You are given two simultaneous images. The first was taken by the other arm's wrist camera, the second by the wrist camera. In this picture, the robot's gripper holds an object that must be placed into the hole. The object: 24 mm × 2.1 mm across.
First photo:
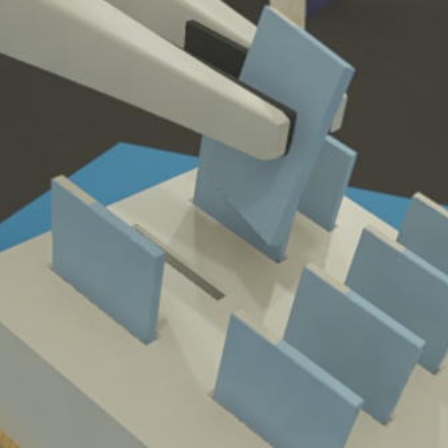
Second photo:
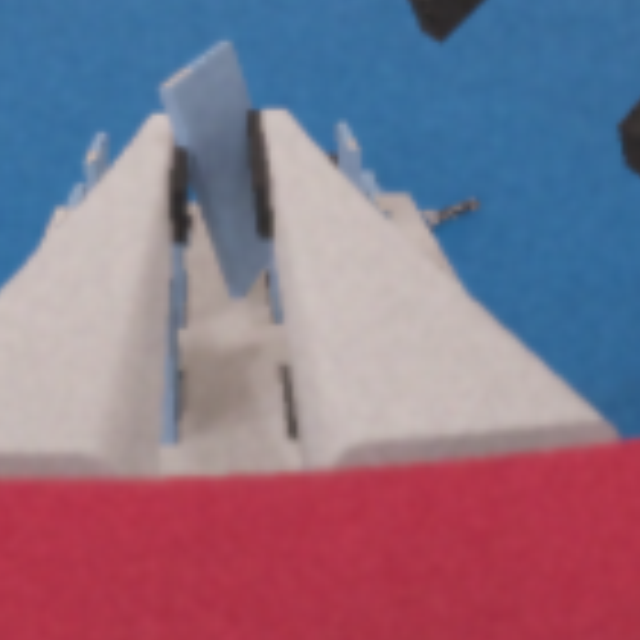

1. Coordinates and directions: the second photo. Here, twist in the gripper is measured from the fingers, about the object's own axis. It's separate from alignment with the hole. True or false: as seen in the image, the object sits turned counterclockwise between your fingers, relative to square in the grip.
False
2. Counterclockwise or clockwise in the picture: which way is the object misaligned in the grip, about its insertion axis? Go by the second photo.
clockwise
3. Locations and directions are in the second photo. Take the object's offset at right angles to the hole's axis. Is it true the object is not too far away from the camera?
No
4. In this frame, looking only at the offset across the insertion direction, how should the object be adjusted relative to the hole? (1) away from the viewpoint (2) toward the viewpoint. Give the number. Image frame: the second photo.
2
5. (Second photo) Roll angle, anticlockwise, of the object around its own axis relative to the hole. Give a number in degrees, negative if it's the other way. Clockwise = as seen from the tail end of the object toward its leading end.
-21.0
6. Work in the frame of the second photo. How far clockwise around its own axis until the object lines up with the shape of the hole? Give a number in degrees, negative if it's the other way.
-21.0
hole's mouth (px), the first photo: [176, 261]
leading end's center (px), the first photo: [240, 209]
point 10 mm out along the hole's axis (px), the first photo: [181, 220]
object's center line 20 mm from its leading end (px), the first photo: [280, 105]
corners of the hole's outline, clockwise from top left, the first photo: [127, 230], [136, 226], [226, 293], [217, 298]
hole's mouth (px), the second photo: [292, 397]
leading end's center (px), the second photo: [263, 263]
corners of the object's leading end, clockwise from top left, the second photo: [280, 231], [292, 229], [244, 299], [231, 301]
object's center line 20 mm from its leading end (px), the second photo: [222, 140]
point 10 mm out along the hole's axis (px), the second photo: [291, 336]
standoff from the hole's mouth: 1.77 cm
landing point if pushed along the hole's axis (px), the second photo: [267, 369]
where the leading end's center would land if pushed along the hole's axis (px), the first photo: [225, 282]
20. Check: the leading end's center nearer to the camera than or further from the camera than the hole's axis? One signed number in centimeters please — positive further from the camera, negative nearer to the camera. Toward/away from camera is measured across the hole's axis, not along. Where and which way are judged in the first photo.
-0.35
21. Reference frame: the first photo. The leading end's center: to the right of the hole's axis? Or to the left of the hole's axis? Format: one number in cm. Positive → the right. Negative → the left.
0.98
